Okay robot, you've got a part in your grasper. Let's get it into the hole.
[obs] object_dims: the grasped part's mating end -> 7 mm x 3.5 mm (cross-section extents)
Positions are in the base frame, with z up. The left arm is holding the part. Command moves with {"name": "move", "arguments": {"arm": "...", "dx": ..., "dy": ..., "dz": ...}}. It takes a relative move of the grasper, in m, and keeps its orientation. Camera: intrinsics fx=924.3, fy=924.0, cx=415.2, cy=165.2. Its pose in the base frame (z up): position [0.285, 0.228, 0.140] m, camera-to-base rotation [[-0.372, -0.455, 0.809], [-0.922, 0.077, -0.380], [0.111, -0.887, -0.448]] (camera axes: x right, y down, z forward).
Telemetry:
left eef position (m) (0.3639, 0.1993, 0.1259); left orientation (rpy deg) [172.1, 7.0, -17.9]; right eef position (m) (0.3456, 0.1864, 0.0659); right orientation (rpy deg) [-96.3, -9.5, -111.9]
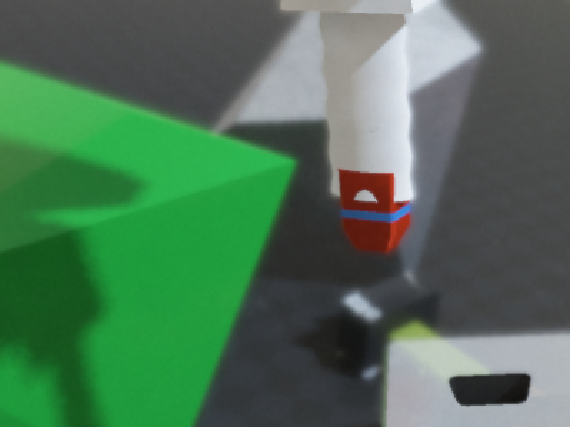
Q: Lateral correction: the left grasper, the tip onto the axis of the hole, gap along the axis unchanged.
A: {"name": "move", "arguments": {"arm": "left", "dx": -0.0153, "dy": -0.0053, "dz": 0.0018}}
